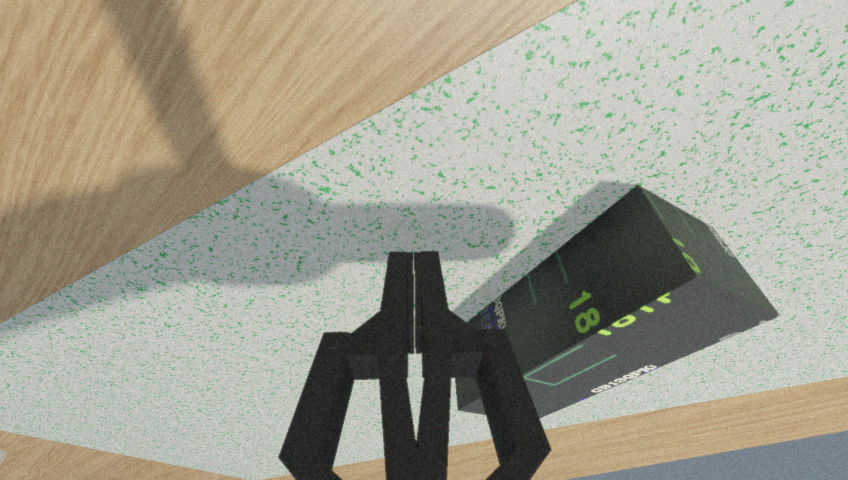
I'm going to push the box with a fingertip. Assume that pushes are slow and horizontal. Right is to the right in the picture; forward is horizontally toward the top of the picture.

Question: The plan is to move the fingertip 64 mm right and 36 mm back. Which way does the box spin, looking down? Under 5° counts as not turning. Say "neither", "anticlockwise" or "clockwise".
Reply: neither

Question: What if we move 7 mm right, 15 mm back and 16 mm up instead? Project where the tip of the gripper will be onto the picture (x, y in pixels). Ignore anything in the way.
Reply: (435, 326)

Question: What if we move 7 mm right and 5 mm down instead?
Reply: (432, 255)
